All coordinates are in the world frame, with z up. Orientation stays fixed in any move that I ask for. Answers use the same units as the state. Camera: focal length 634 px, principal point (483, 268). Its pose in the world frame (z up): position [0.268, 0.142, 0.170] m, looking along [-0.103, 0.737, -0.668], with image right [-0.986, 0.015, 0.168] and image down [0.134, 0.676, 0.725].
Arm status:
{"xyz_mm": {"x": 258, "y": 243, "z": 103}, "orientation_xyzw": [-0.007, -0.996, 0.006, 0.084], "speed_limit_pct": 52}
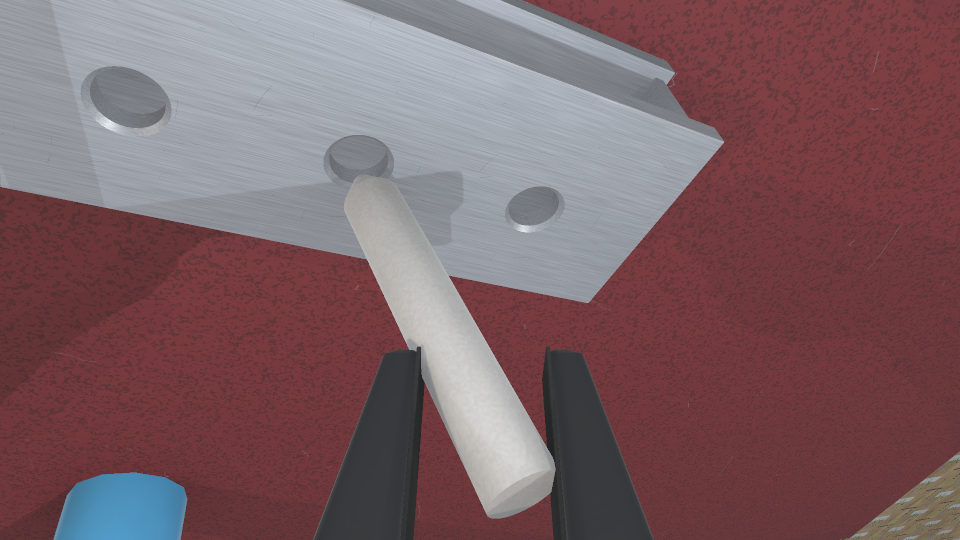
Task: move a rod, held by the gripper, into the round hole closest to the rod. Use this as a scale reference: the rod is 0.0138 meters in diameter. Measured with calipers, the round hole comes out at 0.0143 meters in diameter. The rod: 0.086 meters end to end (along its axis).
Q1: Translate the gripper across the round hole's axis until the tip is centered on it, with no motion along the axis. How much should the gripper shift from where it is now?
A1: {"x": 0, "y": -3, "z": 0}
